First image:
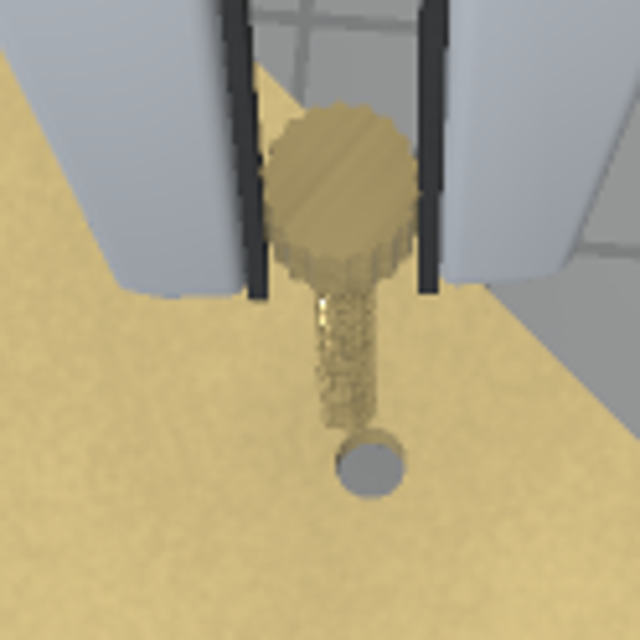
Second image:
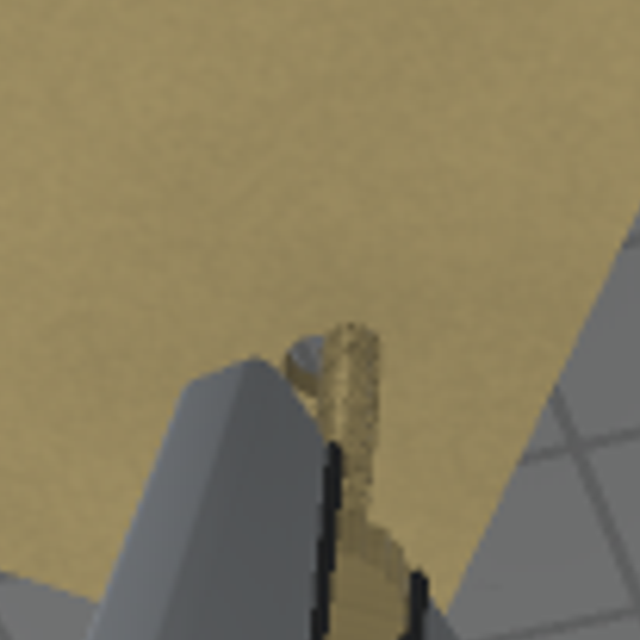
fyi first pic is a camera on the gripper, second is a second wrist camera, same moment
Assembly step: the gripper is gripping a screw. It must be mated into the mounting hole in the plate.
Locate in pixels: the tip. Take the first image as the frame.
(347, 408)
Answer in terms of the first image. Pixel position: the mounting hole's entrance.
(370, 463)
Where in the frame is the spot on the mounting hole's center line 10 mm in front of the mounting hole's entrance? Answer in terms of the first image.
(367, 369)
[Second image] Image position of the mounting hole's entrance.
(321, 367)
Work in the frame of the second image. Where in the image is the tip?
(352, 347)
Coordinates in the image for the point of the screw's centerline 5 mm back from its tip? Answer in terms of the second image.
(346, 411)
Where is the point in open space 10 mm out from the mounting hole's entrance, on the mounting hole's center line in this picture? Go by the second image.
(299, 497)
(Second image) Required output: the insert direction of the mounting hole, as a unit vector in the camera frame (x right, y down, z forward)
[0.03, -0.69, 0.72]
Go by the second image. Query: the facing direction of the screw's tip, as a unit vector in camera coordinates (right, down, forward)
[0.00, -0.69, 0.72]
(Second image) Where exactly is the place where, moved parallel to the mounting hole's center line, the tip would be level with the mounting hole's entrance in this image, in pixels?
(355, 334)
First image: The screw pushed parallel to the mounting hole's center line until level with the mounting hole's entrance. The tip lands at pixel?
(348, 418)
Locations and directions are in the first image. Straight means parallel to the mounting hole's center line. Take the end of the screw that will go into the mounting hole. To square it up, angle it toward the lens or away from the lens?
Away from the lens
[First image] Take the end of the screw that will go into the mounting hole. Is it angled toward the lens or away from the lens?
Toward the lens
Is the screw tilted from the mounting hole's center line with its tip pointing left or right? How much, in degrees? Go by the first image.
1 deg left
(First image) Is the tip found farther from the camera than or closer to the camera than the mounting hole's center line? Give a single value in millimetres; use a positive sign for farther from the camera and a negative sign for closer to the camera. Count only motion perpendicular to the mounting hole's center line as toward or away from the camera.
2.4
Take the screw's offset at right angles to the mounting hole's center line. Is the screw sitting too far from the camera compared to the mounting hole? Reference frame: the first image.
Yes
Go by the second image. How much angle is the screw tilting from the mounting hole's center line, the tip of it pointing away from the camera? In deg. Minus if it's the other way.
1
